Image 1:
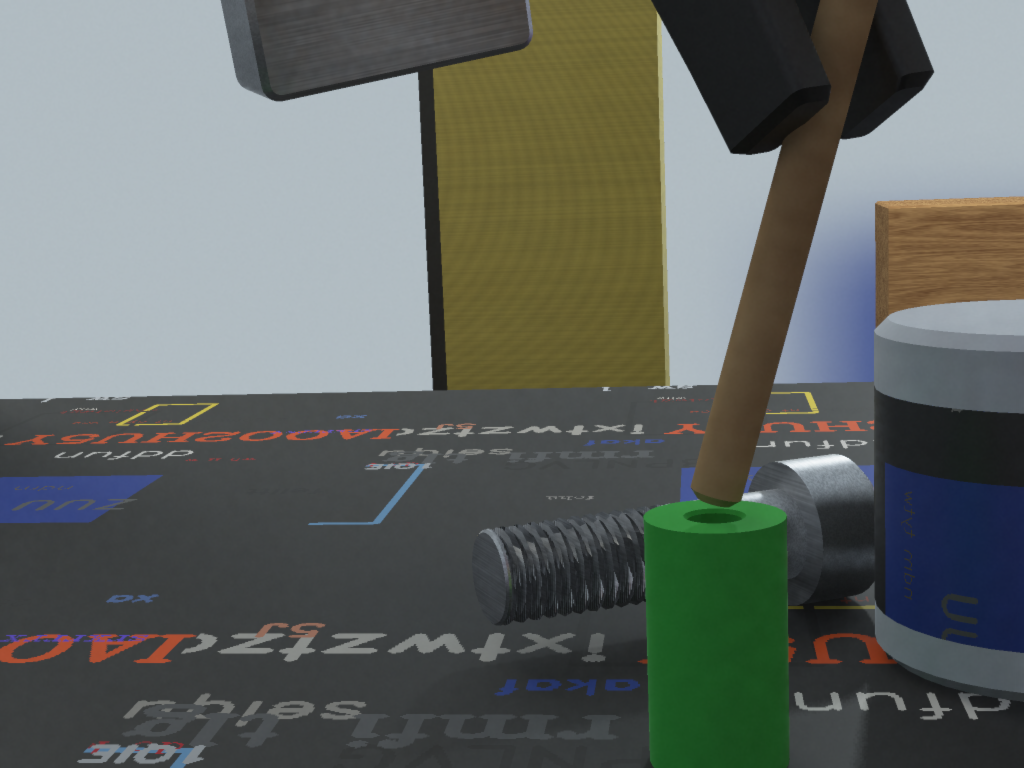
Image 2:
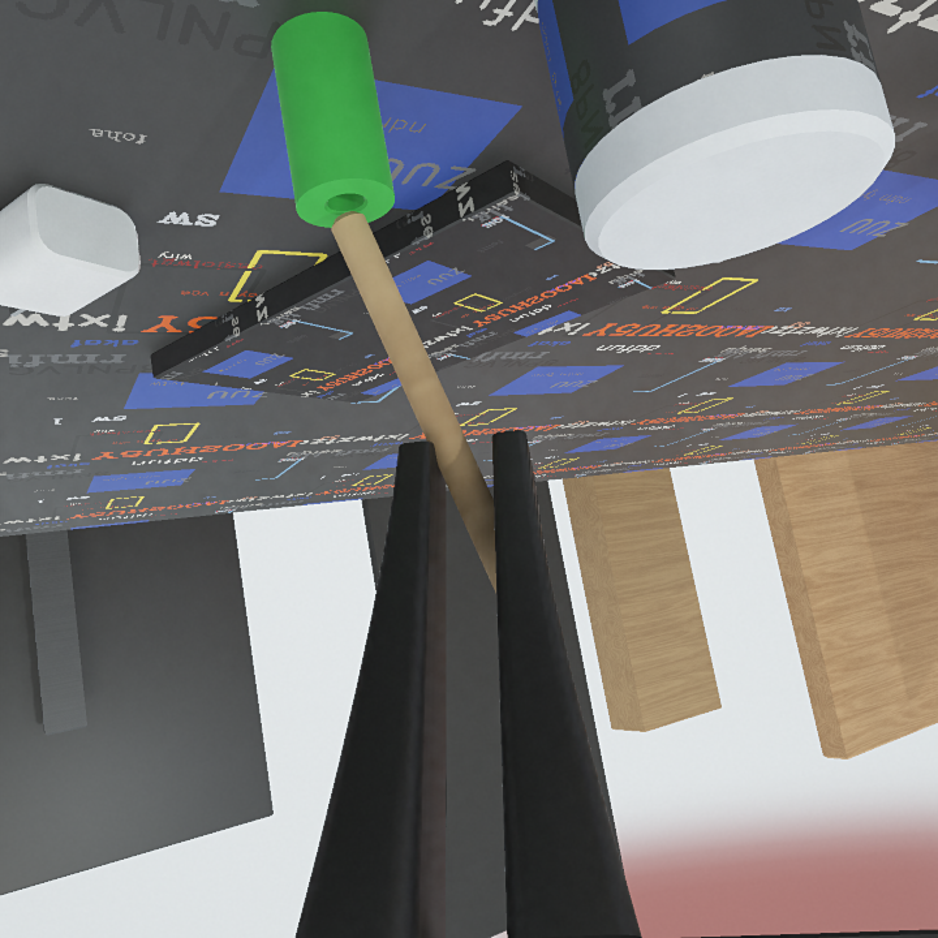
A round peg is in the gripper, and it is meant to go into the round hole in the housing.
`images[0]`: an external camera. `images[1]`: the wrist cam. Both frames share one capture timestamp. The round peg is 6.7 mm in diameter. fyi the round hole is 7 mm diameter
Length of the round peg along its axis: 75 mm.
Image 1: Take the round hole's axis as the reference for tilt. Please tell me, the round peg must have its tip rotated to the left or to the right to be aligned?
To the right.
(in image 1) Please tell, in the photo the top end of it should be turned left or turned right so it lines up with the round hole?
left
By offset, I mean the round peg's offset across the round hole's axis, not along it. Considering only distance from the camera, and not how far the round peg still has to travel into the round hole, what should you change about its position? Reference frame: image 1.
Move it farther from the camera
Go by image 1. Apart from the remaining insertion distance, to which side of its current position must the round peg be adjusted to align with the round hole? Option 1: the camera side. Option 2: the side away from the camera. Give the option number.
2
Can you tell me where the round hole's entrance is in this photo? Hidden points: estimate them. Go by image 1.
(714, 515)
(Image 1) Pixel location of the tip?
(713, 501)
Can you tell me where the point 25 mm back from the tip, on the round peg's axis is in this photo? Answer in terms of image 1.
(765, 311)
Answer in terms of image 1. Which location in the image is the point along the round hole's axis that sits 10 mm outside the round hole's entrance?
(713, 439)
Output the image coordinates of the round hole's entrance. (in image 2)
(346, 204)
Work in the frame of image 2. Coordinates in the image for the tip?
(345, 217)
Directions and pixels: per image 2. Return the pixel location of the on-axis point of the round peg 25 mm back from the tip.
(401, 340)
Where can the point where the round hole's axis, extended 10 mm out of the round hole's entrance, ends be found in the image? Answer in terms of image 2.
(354, 255)
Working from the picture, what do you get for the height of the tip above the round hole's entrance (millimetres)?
2.1
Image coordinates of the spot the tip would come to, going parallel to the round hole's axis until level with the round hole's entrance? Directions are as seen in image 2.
(343, 207)
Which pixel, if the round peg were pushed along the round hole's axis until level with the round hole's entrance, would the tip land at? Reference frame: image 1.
(714, 517)
